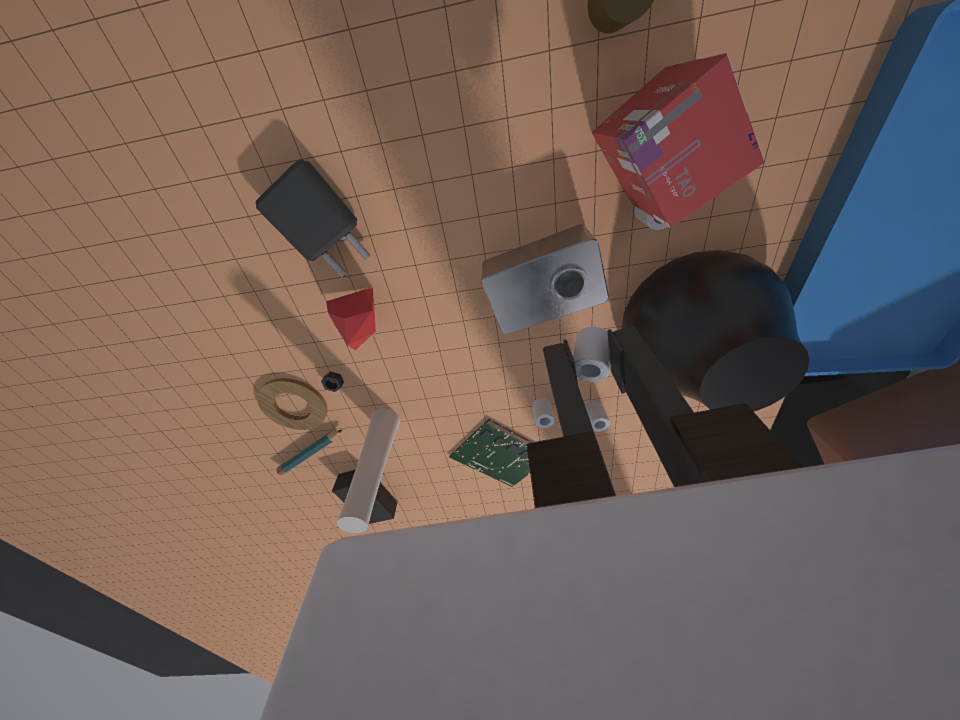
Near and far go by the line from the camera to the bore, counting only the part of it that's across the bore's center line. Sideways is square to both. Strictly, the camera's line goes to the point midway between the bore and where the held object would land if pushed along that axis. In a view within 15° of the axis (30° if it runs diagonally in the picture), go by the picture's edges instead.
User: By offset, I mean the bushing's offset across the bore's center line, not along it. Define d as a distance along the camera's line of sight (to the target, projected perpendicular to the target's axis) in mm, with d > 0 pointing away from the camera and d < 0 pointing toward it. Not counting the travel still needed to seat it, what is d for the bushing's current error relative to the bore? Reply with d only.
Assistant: 4.4

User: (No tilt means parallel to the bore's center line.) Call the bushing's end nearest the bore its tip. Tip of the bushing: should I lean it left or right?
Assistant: Left.

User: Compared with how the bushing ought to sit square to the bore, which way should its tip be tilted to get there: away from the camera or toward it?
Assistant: Away from the camera

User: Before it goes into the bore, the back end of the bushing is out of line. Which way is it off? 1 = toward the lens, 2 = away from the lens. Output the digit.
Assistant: 2

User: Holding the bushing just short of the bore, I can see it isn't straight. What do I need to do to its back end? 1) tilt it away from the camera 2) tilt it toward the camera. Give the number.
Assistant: 2
